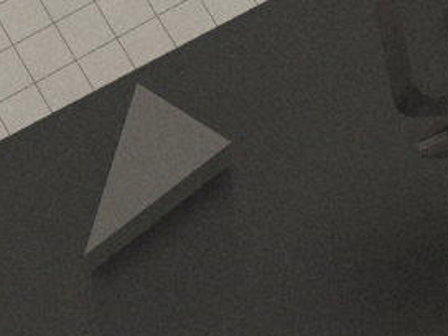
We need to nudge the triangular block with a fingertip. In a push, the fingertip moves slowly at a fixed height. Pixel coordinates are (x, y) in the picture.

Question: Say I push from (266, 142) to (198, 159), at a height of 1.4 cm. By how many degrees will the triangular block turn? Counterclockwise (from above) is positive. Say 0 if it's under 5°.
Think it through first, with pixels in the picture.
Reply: In the picture, it goes mostly left.
The center of mass is at (153, 169).
The push's line passes through the center of mass.
Pushing left, through the center of mass, slides it with almost no turn.
Answer: 0
